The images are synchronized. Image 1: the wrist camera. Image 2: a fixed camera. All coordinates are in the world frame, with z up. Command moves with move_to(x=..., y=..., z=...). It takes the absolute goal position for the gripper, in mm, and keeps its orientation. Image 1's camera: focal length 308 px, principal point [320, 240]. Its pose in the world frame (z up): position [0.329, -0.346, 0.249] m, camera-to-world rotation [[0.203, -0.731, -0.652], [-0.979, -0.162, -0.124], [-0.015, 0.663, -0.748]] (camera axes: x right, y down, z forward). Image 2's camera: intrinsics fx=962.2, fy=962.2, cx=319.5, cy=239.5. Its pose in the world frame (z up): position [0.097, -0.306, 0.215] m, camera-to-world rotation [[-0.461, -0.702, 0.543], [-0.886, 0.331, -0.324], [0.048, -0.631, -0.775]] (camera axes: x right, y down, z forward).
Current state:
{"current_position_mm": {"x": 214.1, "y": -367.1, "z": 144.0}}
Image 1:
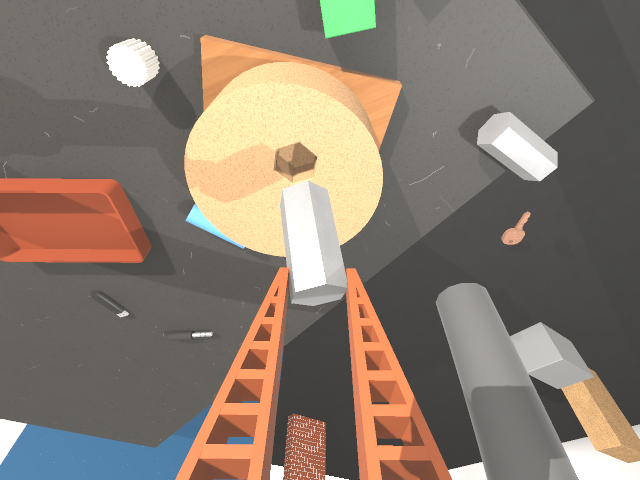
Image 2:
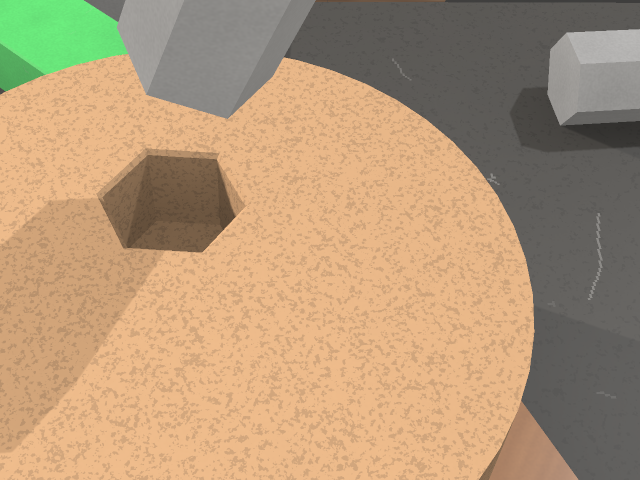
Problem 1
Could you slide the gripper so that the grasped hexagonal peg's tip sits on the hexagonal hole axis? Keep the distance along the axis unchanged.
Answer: move_to(x=214.1, y=-359.8, z=144.0)
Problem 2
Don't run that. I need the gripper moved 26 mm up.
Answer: move_to(x=214.1, y=-367.1, z=170.0)
